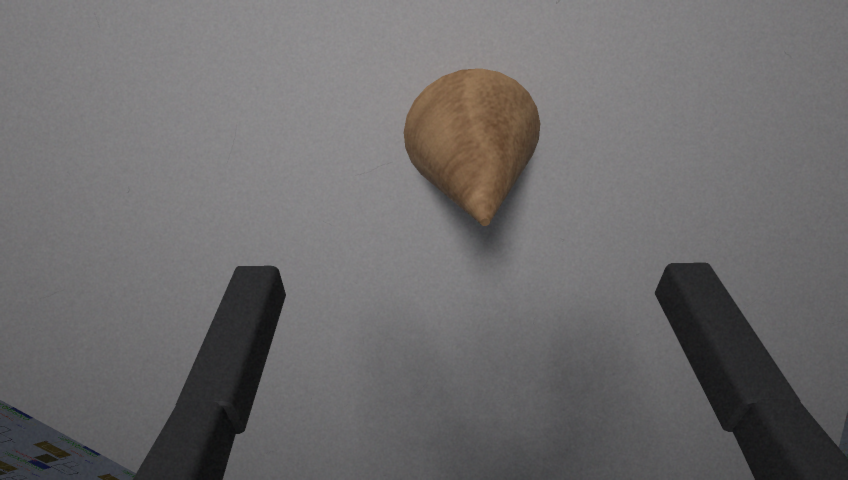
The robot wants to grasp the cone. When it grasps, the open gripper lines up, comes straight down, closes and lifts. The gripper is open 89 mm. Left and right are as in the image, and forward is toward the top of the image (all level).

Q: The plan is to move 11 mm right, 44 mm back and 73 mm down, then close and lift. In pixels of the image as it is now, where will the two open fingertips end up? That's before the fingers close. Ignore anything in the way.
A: [370, 231] and [585, 230]

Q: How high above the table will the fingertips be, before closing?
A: 40 mm

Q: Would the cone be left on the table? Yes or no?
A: Yes

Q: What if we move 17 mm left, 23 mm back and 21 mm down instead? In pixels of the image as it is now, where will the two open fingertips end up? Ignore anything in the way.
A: [257, 284] and [551, 282]
